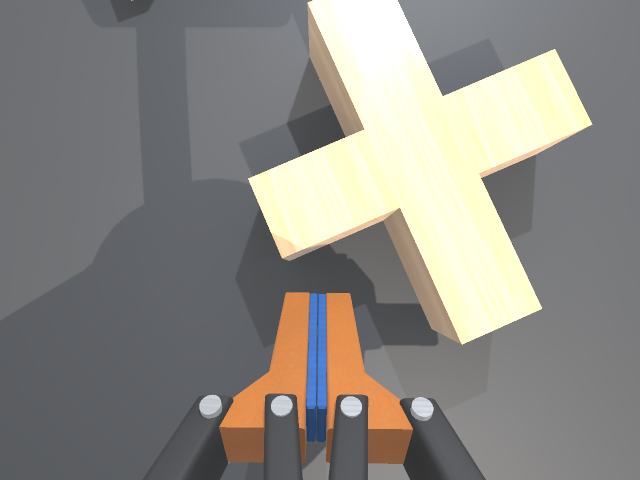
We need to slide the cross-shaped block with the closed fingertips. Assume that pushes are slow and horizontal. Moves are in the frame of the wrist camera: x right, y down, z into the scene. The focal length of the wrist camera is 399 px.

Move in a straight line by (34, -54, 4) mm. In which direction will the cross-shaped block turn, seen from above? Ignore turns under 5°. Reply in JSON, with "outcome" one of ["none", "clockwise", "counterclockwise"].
{"outcome": "none"}
